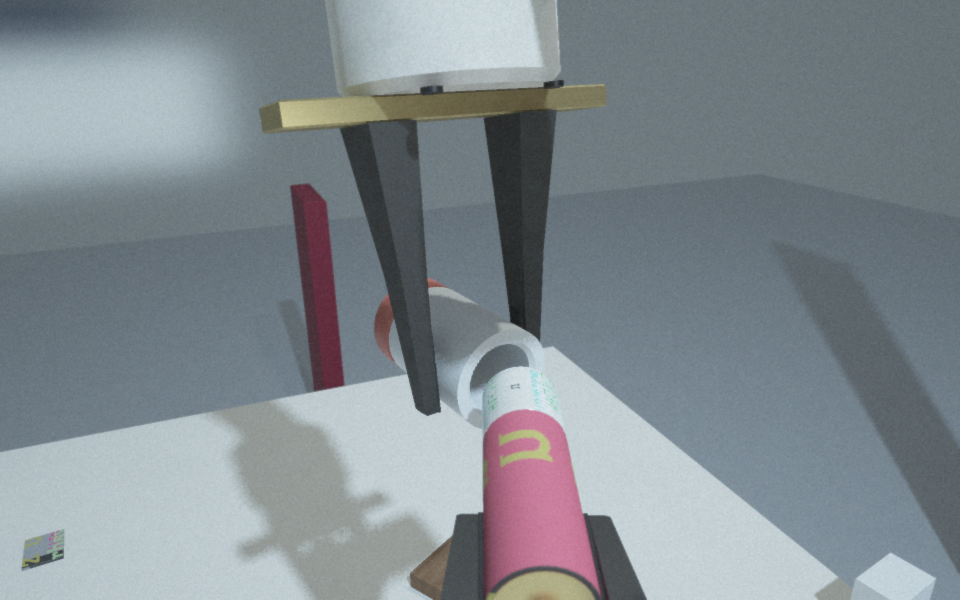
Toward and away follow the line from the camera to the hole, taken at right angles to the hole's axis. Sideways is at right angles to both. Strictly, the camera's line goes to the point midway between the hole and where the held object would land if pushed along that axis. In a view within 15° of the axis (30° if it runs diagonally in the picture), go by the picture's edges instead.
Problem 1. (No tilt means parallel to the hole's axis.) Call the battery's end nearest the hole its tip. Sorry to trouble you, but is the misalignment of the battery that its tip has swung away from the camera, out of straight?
Yes
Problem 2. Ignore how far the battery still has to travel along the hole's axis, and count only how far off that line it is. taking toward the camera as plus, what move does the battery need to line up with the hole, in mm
-5 mm
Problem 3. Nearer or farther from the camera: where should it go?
farther
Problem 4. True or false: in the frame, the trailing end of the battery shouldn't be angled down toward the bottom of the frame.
True
